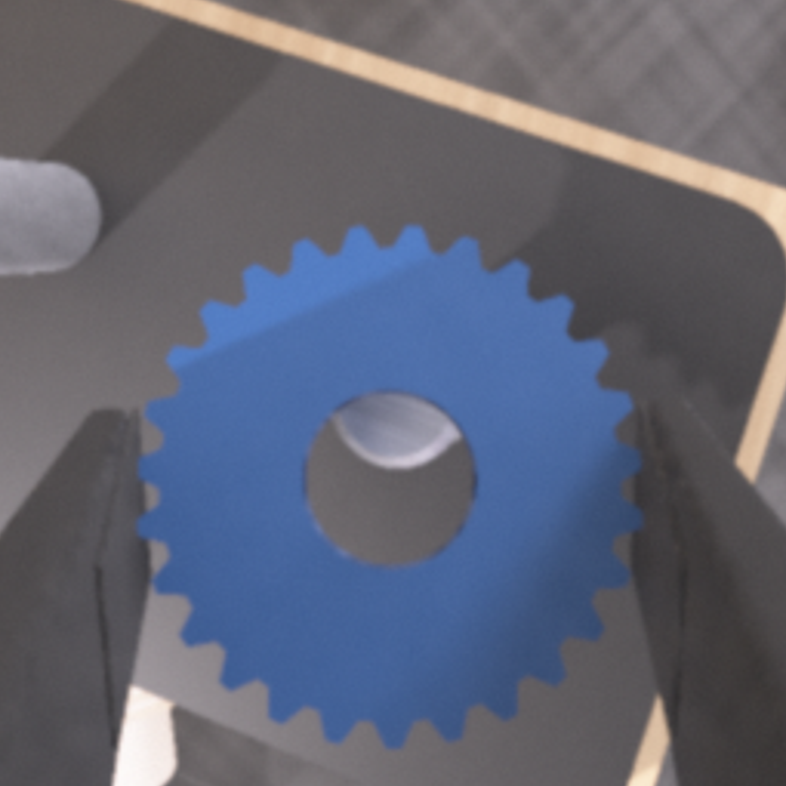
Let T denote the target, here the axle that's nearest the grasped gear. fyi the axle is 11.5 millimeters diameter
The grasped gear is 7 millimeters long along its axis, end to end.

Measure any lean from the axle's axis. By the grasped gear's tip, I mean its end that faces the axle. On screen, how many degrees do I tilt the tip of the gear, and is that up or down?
8°, up
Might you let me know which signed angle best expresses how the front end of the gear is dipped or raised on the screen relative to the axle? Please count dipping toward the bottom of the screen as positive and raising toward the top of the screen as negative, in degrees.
+8°
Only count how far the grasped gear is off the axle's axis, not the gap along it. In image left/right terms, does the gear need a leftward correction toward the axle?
Yes
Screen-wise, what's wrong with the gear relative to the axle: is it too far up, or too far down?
It's too far down on the screen.
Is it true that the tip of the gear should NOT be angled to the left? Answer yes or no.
yes
